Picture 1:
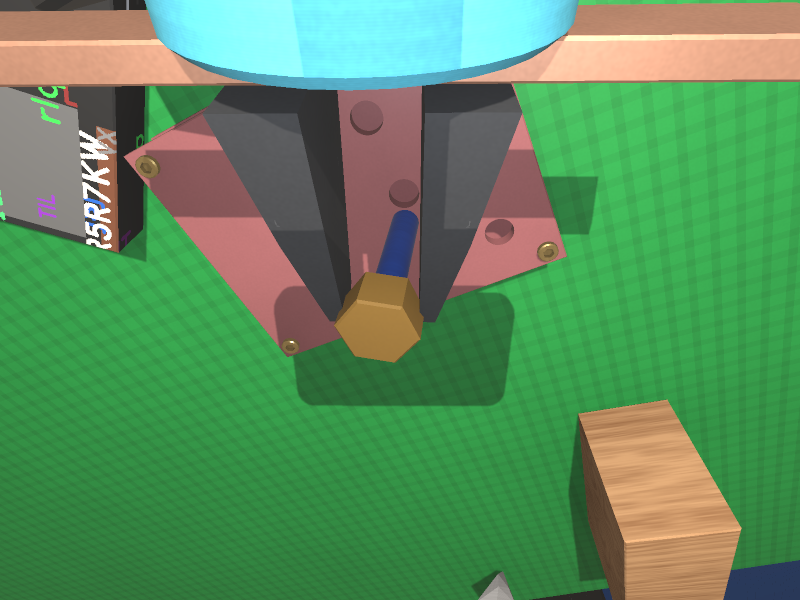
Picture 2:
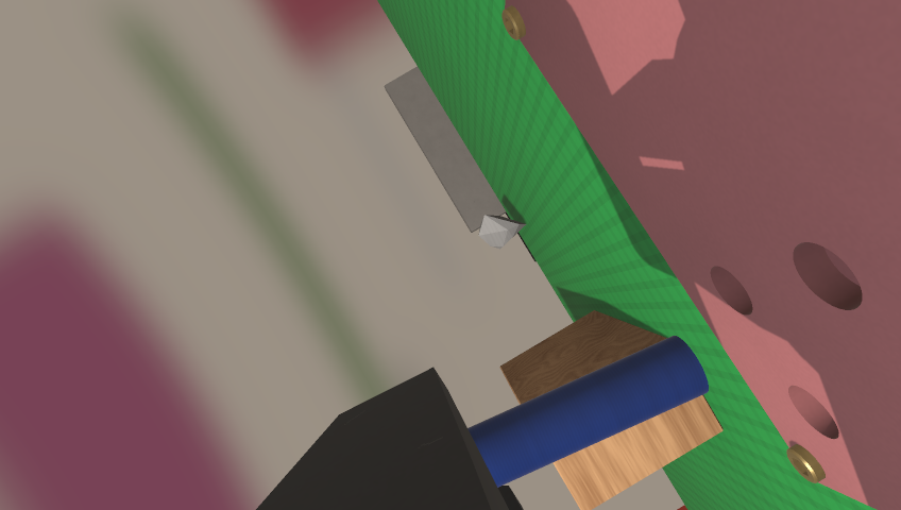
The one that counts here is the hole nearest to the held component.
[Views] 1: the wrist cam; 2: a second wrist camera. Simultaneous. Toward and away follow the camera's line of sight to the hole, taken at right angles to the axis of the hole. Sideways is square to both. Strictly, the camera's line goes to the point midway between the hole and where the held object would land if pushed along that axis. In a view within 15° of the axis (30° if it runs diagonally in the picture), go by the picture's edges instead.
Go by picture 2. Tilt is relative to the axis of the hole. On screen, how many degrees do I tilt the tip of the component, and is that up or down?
6°, up
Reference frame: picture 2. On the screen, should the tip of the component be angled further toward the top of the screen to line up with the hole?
Yes
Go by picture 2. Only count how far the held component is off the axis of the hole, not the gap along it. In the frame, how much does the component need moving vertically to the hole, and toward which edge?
1 mm, toward the top edge
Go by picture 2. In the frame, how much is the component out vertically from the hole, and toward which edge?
1 mm, toward the bottom edge
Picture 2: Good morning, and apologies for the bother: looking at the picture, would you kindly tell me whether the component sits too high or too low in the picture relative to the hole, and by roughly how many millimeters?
Too low, by 1 mm
